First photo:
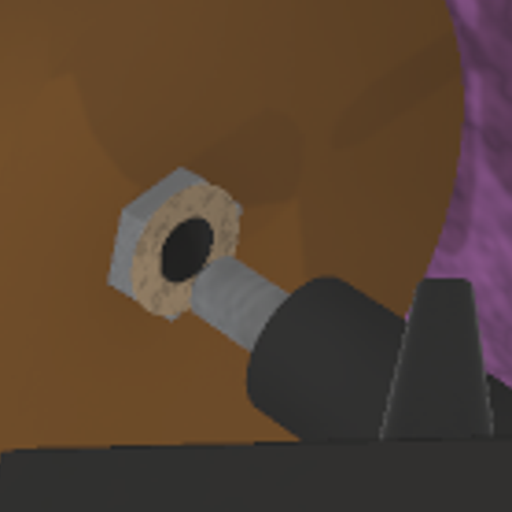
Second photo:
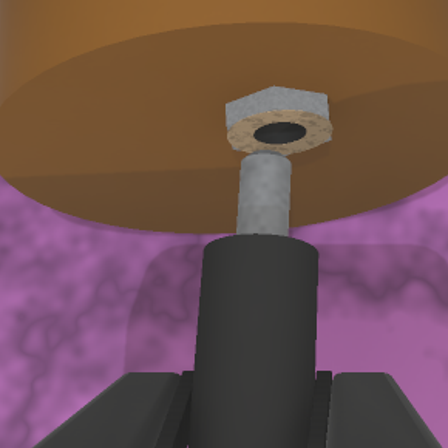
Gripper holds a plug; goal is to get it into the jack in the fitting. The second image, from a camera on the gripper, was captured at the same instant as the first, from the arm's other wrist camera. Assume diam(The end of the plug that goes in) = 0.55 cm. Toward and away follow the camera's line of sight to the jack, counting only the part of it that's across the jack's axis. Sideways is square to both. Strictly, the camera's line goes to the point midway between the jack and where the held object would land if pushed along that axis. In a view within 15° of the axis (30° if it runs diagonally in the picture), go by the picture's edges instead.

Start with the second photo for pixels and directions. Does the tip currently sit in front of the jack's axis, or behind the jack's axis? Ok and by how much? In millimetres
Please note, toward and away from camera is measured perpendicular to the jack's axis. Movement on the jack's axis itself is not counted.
0 mm
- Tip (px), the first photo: [208, 281]
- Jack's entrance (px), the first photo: [186, 249]
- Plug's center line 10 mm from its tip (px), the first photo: [292, 338]
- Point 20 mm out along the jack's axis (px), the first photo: [354, 344]
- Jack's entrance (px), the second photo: [280, 133]
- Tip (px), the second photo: [266, 156]
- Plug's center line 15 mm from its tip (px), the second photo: [259, 290]
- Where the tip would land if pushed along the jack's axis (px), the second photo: [265, 132]
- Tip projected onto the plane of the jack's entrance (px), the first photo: [185, 268]
